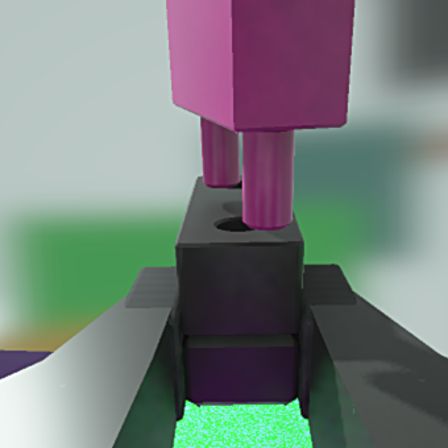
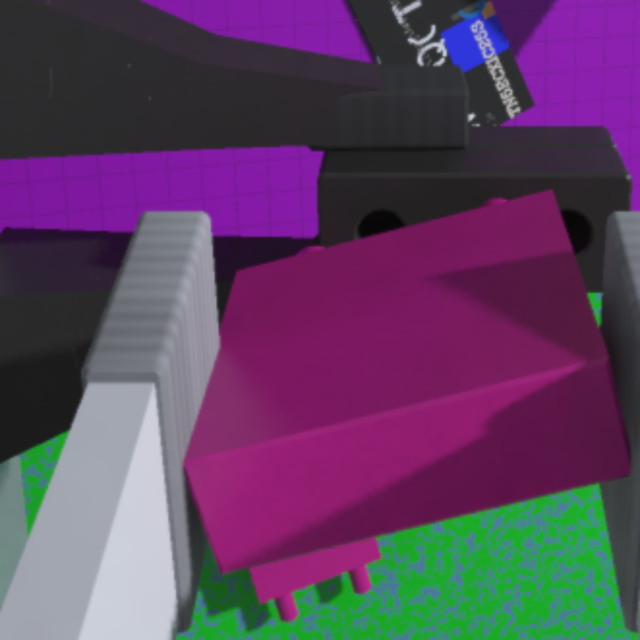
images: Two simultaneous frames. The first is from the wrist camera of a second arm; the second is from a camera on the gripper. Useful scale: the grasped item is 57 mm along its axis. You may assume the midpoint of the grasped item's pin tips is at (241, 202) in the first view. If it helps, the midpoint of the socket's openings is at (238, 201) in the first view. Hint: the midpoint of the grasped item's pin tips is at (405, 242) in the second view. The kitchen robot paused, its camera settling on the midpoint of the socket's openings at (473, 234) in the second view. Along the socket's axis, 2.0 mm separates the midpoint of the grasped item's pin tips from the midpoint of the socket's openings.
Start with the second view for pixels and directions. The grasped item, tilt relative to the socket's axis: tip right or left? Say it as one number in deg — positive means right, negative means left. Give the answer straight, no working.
-1
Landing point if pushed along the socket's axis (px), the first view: (241, 217)
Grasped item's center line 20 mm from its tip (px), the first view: (238, 28)
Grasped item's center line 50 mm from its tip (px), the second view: (408, 432)

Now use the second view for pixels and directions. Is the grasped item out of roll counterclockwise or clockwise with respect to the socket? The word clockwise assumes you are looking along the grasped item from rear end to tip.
Counterclockwise

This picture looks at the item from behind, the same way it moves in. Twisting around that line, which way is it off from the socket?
Counterclockwise.
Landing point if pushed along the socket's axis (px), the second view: (405, 237)

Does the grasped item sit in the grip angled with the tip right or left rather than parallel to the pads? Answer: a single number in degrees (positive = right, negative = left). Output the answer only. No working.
-1

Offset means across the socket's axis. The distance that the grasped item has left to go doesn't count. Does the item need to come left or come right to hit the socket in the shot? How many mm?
Right, 8 mm

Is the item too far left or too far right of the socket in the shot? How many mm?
Left, 8 mm
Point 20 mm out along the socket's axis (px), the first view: (236, 48)

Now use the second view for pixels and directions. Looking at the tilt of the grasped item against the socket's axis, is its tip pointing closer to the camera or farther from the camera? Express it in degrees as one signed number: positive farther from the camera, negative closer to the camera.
0
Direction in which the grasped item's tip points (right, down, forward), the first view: [0.02, 0.90, 0.44]

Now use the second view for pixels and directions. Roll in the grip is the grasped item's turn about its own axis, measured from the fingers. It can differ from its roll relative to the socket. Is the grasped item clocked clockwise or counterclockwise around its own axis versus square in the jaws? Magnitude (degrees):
Counterclockwise, 15°
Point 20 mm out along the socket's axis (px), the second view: (480, 295)

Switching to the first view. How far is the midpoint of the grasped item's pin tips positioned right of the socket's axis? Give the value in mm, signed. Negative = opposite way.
0
